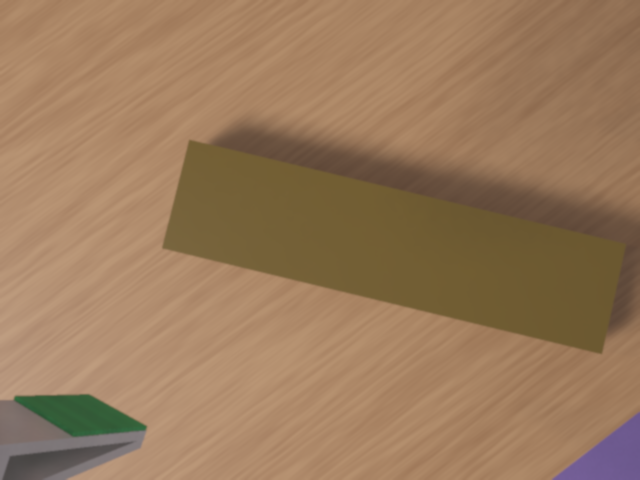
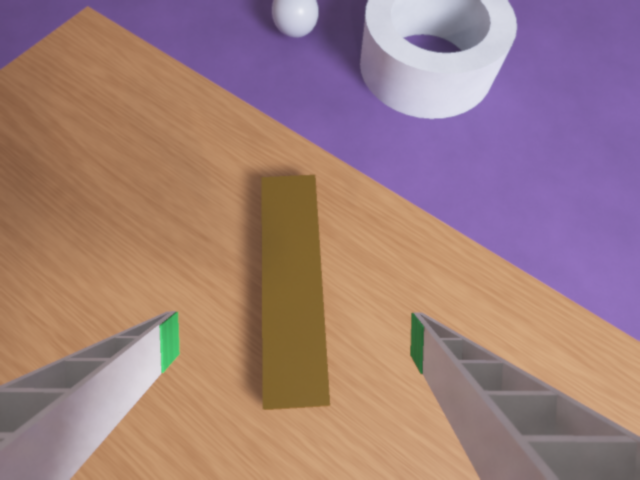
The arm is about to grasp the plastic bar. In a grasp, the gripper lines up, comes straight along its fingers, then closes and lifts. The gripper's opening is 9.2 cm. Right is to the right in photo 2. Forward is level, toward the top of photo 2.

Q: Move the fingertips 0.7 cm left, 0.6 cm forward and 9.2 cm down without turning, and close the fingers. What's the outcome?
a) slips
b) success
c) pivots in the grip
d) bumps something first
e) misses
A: b

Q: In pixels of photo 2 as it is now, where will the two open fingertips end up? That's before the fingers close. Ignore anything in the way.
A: (216, 353) and (368, 354)

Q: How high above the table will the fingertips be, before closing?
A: 1.4 cm

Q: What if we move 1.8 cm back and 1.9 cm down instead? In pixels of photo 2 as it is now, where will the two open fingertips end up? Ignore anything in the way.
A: (187, 383) and (405, 384)

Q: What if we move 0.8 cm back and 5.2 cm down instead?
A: (208, 368) and (391, 369)

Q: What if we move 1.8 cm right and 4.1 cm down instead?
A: (242, 349) and (431, 350)

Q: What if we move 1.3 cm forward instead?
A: (183, 301) and (407, 302)

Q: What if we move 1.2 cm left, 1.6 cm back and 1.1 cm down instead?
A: (152, 376) and (378, 377)

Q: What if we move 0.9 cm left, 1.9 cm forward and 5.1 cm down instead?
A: (196, 314) and (370, 315)

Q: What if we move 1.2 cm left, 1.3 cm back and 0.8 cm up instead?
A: (134, 363) and (384, 364)
